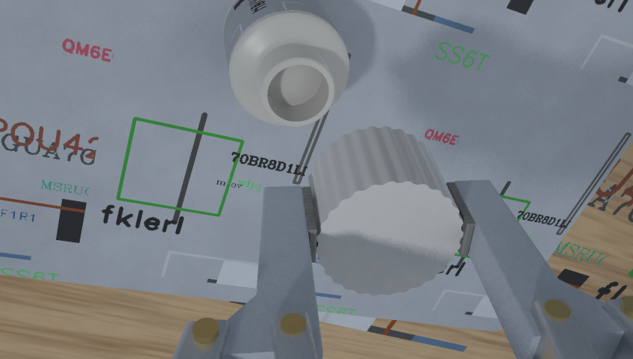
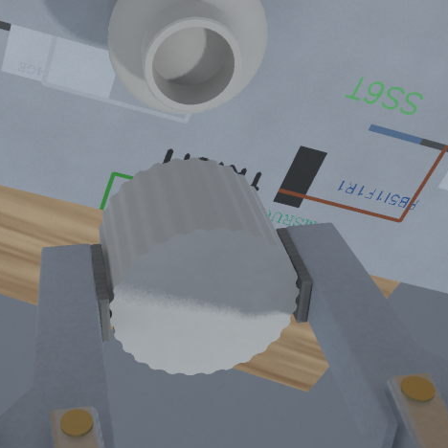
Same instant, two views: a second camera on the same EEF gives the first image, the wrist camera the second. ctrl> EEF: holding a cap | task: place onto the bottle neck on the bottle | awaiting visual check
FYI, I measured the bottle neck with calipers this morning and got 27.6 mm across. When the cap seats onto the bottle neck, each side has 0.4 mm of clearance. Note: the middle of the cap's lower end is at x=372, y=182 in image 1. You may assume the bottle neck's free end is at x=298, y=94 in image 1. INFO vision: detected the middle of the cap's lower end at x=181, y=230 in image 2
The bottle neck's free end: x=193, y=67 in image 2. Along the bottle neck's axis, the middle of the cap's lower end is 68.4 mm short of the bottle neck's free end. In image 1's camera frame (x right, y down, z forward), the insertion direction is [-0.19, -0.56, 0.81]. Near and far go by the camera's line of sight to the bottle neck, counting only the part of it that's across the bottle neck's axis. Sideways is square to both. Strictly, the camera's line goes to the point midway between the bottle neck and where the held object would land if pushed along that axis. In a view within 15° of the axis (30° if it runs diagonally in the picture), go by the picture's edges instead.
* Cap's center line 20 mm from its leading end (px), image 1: x=386, y=231
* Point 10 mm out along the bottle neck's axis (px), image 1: x=303, y=106
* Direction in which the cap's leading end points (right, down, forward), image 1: [-0.09, -0.56, 0.82]
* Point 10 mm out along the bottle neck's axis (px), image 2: x=196, y=81
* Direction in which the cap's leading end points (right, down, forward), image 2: [-0.09, -0.56, 0.82]
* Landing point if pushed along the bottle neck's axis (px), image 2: x=162, y=90
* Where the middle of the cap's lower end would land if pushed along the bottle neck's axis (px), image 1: x=321, y=76
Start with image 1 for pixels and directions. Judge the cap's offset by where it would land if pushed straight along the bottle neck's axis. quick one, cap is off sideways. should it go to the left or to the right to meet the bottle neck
to the left
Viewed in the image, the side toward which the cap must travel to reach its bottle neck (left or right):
Left
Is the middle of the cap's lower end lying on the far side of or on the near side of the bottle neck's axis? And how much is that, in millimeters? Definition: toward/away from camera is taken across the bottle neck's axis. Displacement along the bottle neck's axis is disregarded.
Near side, 2.9 mm
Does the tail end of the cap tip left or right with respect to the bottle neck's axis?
Left
